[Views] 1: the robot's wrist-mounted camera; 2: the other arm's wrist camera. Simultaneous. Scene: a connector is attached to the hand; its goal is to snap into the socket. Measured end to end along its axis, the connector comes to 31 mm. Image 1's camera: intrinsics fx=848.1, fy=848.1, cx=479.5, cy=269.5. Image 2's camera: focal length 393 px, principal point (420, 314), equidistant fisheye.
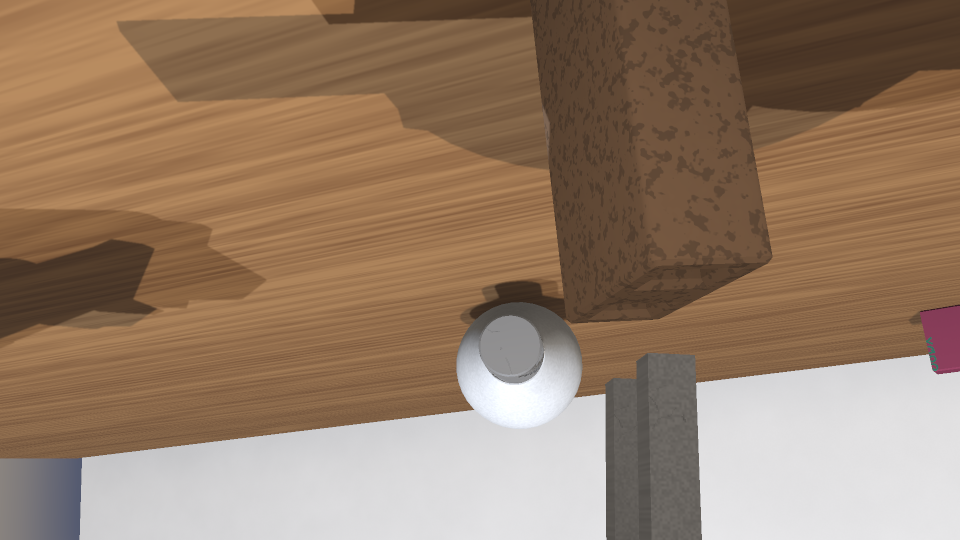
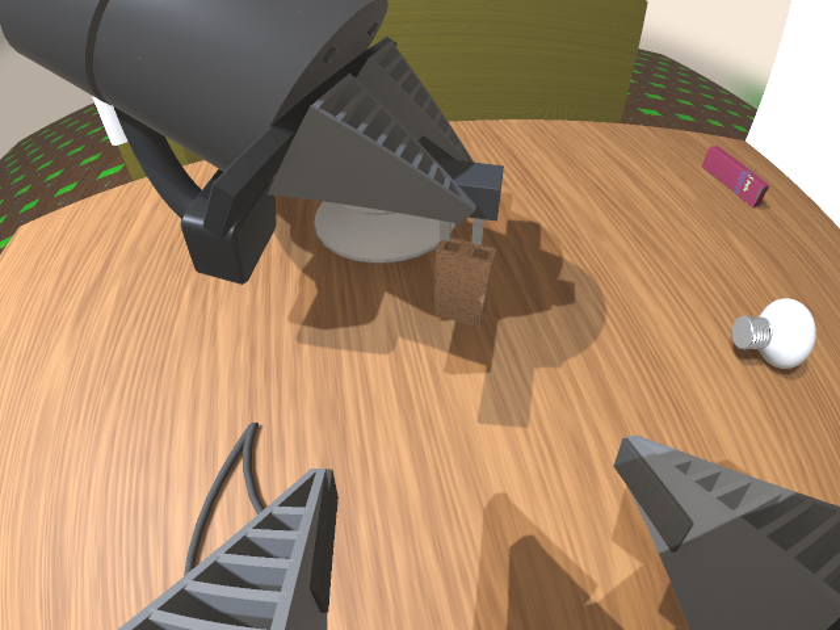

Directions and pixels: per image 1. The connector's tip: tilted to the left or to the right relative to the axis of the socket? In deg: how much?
right, 6°

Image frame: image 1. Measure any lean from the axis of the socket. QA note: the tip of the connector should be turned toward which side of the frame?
Left

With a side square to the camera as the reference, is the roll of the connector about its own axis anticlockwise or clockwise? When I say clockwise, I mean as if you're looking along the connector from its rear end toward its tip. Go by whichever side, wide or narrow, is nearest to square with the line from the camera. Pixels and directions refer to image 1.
clockwise

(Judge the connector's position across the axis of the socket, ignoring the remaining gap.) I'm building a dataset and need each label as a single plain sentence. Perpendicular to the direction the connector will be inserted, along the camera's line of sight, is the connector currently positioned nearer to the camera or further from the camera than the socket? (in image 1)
It is positioned nearer to the camera.

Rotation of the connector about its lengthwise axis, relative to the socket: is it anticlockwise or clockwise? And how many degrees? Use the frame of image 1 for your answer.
anticlockwise, 8°

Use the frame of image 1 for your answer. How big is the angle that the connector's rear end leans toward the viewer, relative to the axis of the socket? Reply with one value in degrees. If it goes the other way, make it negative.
3

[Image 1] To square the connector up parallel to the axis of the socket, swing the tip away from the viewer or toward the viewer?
toward
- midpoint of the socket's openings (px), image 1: (657, 296)
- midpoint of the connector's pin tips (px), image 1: (645, 371)
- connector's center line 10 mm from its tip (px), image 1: (647, 494)
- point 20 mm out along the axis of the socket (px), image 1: (691, 531)
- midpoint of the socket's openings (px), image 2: (466, 248)
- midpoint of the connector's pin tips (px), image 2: (461, 239)
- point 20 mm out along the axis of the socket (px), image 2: (471, 207)
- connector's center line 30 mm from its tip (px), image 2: (463, 175)
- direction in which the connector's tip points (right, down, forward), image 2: [0.05, 0.54, 0.84]
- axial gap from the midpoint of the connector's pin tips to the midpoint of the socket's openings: 6.7 mm
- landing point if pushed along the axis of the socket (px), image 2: (459, 252)
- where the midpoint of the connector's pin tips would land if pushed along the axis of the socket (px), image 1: (634, 292)
